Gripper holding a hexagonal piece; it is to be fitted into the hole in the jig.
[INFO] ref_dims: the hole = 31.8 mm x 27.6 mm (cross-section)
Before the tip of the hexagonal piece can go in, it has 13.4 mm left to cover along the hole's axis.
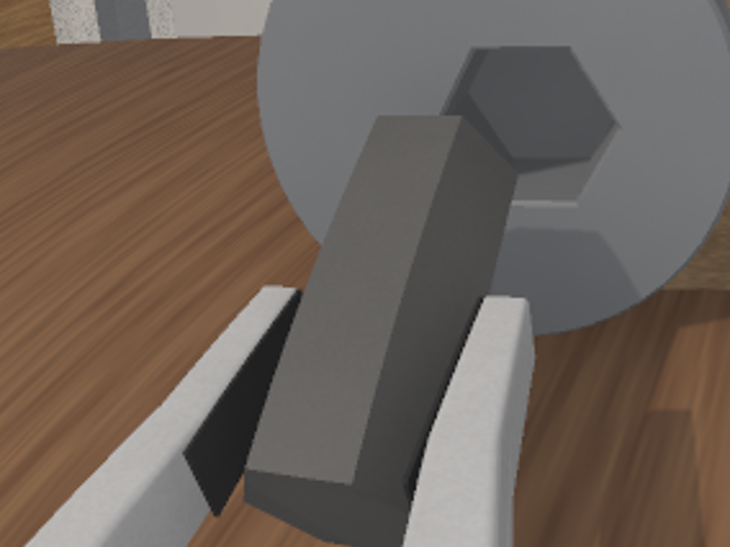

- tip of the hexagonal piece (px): (436,171)
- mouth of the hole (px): (525,129)
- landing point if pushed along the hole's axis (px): (459,139)
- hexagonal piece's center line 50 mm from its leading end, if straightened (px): (305,367)
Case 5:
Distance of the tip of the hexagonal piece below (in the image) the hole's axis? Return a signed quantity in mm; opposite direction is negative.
1.4
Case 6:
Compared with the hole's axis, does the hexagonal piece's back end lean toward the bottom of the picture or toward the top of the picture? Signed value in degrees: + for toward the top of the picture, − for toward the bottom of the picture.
-21
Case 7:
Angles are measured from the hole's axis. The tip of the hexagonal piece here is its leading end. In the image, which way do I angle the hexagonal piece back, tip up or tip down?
Tip down
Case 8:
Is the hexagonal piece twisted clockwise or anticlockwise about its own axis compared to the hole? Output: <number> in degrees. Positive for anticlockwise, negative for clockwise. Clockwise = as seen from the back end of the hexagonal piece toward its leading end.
0
